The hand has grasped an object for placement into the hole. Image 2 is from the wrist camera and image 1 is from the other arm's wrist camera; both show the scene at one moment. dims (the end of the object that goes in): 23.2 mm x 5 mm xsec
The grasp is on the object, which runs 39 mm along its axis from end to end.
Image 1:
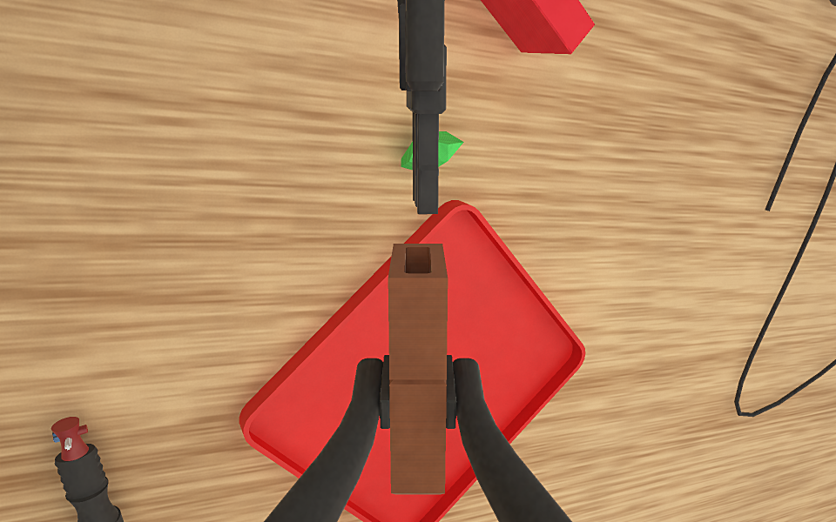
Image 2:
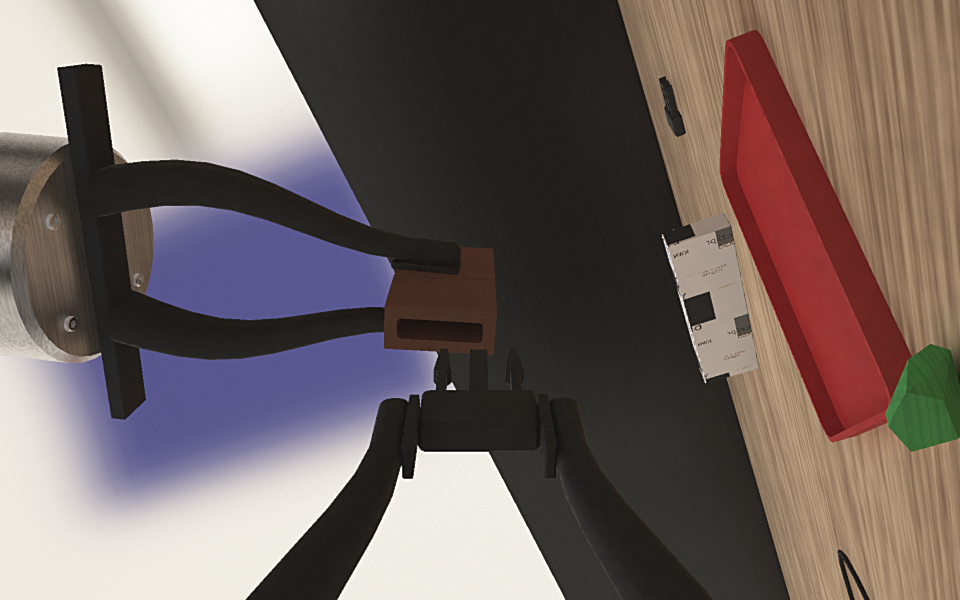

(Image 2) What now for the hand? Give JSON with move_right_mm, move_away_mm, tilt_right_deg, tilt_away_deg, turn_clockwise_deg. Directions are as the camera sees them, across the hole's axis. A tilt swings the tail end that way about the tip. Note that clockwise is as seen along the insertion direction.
{"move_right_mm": -11.1, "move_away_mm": -1.8, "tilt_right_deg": 0, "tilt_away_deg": 0, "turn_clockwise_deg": 4}
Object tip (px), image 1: (424, 206)
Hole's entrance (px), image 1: (418, 259)
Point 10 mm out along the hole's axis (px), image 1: (418, 219)
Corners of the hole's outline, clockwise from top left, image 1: (406, 246), (429, 246), (431, 273), (404, 273)
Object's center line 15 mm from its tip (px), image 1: (424, 147)
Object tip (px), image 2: (478, 356)
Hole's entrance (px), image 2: (439, 330)
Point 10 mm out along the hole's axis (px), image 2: (438, 346)
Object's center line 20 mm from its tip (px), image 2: (478, 394)
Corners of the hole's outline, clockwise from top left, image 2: (396, 318), (483, 323), (482, 343), (396, 338)
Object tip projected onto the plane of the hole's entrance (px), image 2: (478, 338)
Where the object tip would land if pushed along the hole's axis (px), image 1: (424, 248)
